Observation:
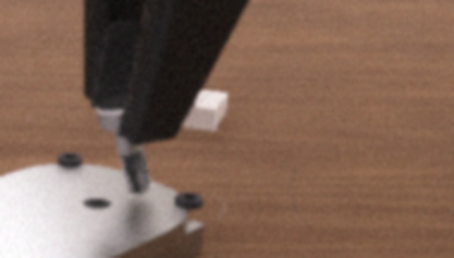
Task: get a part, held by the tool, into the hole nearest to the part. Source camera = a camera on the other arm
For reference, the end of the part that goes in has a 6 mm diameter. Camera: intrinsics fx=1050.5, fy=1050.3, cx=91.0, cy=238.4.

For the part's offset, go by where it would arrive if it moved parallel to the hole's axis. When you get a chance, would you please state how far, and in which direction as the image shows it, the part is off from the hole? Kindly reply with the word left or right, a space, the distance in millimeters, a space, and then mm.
right 10 mm
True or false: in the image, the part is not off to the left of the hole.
True
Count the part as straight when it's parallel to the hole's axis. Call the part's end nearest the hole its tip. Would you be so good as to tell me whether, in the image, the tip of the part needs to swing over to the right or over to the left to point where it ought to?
It needs to swing 15° over to the left.
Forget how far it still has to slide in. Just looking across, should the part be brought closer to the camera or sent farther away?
closer
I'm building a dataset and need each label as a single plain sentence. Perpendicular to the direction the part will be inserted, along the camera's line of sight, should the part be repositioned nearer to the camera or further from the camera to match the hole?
It should be repositioned nearer to the camera.
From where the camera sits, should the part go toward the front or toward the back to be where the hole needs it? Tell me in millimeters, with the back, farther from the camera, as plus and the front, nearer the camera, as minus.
-4 mm
